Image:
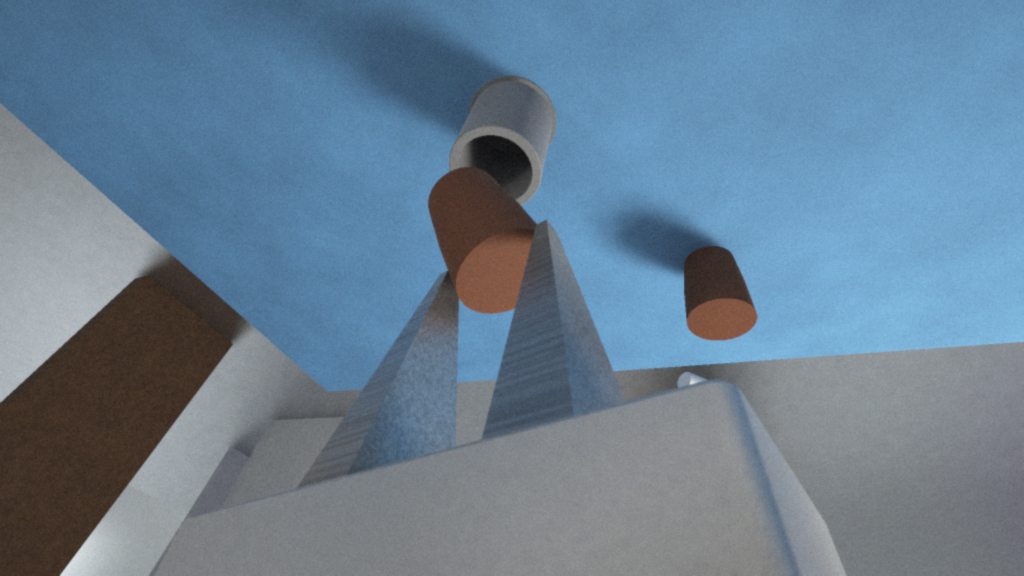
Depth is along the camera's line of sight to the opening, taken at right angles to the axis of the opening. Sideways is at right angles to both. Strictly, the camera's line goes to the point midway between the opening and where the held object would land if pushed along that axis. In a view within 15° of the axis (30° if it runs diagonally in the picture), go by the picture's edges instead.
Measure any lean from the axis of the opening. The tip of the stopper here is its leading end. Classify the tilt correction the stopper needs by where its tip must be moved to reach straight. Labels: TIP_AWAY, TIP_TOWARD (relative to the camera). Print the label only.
TIP_TOWARD
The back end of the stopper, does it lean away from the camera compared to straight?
No
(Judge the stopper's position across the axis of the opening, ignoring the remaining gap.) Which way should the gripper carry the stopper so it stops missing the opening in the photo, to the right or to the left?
It should carry it to the right.
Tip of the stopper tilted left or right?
Left
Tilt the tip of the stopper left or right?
Right
